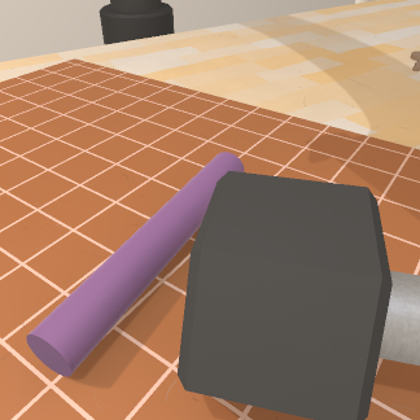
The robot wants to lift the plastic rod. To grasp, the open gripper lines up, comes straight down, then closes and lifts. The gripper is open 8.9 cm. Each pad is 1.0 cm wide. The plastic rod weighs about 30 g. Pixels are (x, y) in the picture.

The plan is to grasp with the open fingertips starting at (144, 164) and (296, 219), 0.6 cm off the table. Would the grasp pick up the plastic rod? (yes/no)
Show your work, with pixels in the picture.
Way in: clear.
The fingers overlap it by 1.2 cm from their tips.
Width at the pads: 1.8 cm
Once gripped, the pads press on it head-on.
Weight: about 30 g
Center of mass: (162, 237), 4.6 cm horizontally from the middle of where it's gripped
The pads can hold that.
Answer: yes
